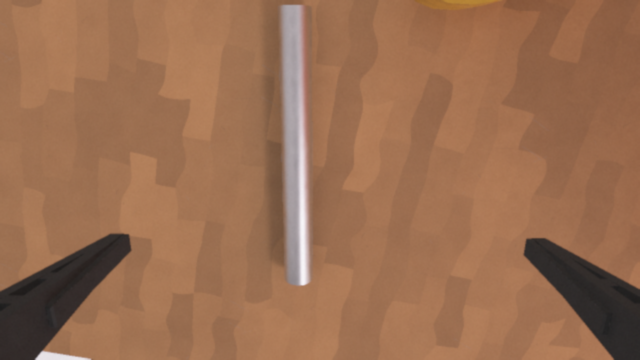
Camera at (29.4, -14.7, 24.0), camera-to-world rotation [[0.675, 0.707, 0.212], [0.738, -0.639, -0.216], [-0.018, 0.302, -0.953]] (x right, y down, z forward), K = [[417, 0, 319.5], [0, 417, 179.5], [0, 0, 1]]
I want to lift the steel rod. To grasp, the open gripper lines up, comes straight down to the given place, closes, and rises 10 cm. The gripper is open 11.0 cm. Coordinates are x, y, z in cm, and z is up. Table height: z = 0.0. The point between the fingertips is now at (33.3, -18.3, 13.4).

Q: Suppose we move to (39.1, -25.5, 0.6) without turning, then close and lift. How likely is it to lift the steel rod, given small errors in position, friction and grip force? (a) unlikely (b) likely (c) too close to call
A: a

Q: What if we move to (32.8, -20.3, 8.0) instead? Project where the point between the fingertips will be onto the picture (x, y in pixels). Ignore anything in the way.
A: (284, 207)

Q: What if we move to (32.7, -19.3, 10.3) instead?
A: (294, 213)

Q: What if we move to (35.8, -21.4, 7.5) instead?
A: (313, 266)
